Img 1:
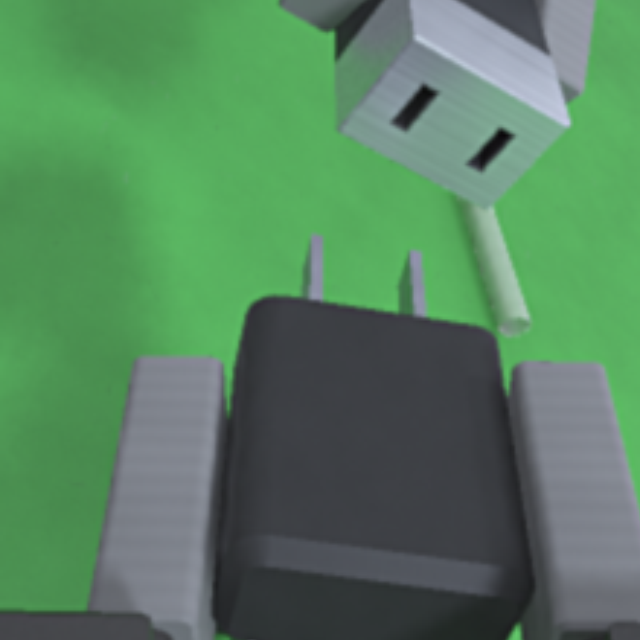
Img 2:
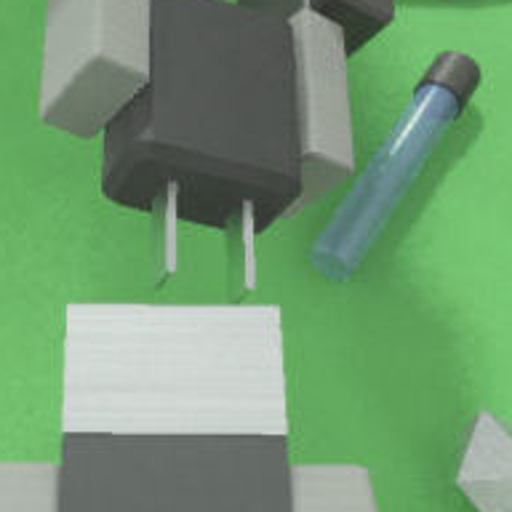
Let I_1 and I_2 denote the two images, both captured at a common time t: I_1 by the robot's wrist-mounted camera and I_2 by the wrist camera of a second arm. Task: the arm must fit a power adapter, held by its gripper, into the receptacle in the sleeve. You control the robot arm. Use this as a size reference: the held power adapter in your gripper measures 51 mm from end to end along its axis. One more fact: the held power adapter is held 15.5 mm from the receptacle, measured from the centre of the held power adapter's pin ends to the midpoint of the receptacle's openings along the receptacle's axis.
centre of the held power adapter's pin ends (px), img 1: [361, 259]
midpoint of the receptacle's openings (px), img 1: [453, 129]
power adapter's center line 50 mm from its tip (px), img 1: [370, 606]
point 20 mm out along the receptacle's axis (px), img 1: [467, 226]
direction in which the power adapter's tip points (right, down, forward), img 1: [0.03, -0.64, 0.77]
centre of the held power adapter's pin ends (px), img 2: [202, 289]
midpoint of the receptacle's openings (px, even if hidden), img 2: [170, 336]
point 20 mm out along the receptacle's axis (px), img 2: [169, 207]
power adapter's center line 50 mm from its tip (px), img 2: [200, 32]
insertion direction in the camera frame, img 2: [-0.02, 0.90, -0.43]
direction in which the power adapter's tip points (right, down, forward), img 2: [-0.03, 0.90, -0.43]
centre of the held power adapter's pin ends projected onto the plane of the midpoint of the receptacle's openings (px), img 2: [204, 384]
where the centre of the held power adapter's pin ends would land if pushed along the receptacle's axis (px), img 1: [358, 184]
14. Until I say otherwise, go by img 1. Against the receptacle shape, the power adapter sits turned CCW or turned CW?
CCW
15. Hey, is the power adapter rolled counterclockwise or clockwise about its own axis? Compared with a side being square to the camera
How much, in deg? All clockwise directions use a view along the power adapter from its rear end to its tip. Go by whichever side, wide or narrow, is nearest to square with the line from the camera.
clockwise, 14°
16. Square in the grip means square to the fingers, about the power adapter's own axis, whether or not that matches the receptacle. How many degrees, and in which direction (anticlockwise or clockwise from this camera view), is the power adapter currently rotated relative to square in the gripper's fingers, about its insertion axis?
11°, clockwise
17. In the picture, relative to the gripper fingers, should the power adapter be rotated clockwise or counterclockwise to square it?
It should be rotated counterclockwise.
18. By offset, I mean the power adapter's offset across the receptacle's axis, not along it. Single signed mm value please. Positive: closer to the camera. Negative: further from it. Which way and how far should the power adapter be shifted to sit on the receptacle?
7.8
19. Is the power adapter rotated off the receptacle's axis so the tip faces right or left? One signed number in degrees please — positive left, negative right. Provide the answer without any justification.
0
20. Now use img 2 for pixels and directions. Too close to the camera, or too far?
Too far.
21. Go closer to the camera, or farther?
Closer.
